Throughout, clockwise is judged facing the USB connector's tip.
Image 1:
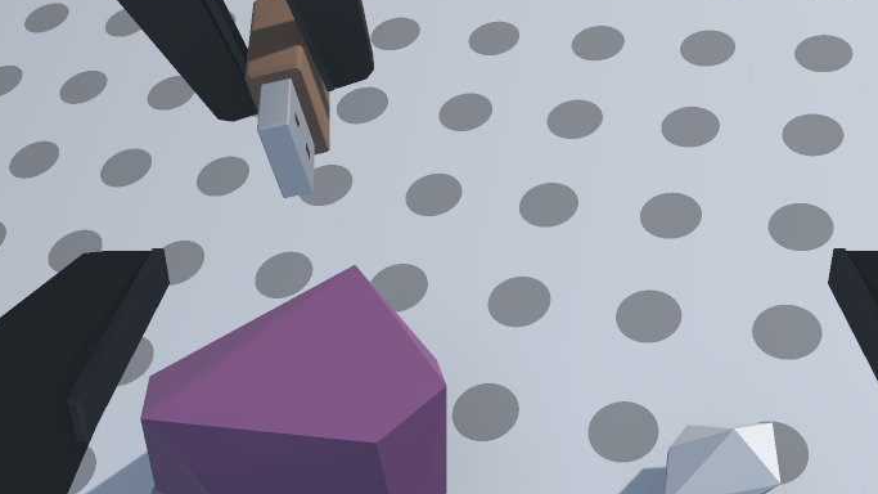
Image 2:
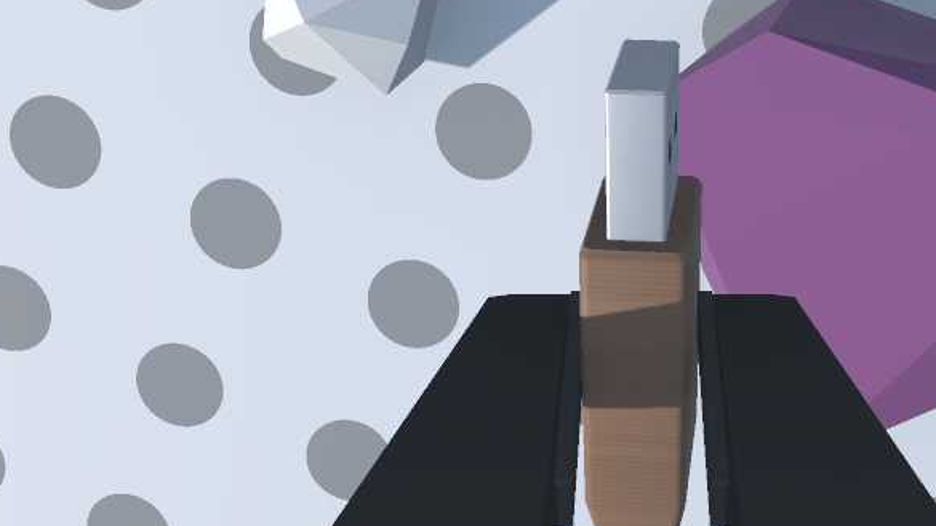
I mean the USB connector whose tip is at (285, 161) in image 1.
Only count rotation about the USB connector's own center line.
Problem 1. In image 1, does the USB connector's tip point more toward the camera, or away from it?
toward
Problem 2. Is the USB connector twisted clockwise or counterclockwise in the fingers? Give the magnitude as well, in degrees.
5.8 degrees clockwise
